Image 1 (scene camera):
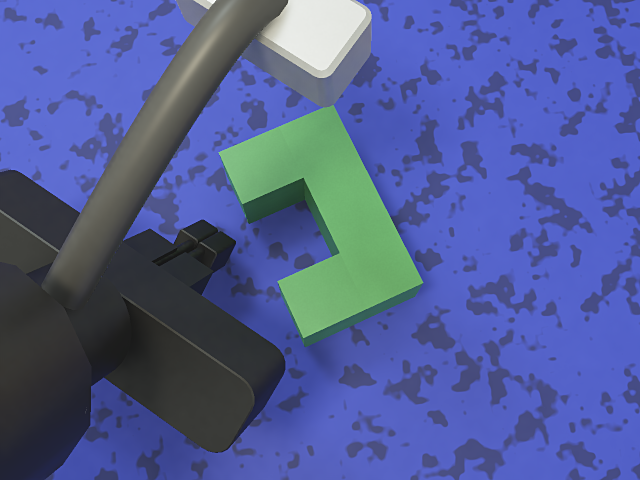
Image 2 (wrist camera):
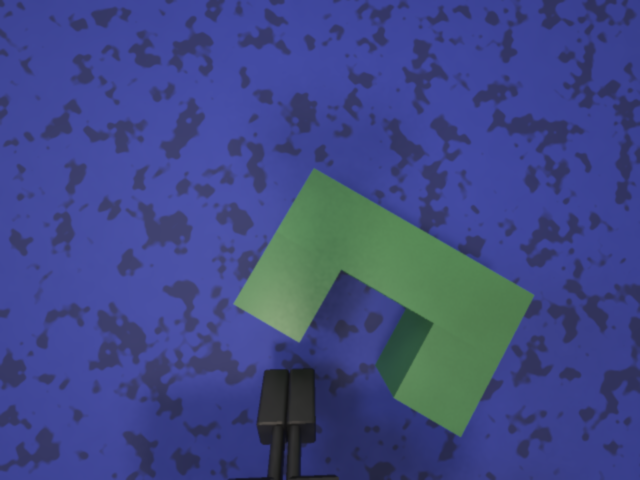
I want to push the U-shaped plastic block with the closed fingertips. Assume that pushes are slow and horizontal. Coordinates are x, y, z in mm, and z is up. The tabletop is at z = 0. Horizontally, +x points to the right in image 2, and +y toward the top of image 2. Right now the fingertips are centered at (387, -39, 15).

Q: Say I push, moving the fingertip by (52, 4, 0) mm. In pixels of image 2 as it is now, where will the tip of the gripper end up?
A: (423, 366)

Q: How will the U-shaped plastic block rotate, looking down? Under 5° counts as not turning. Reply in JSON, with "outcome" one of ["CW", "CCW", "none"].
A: {"outcome": "CCW"}

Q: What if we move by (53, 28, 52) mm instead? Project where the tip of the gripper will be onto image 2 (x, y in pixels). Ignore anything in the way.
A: (512, 344)
